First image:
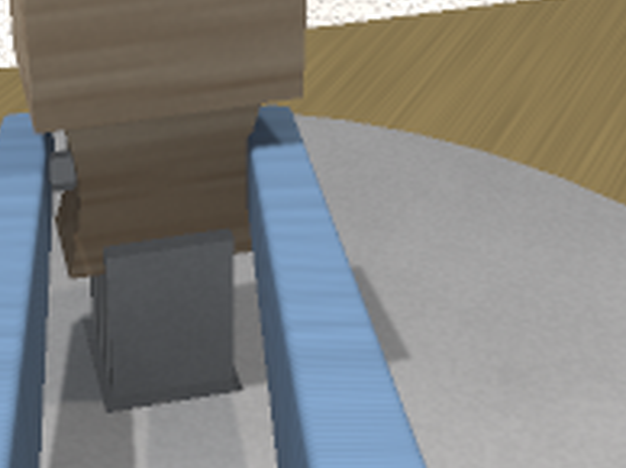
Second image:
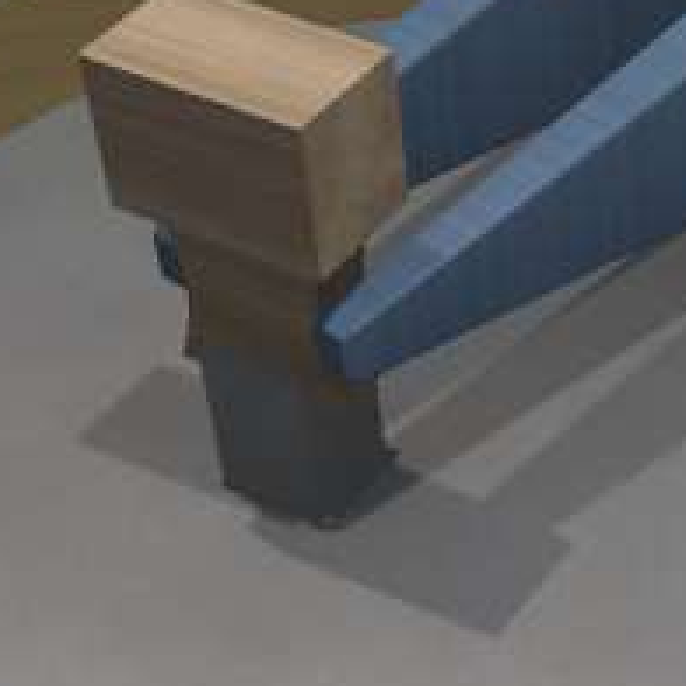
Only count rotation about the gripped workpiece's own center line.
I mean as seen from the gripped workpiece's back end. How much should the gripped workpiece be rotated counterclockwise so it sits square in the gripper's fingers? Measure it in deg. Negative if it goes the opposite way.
-10.9
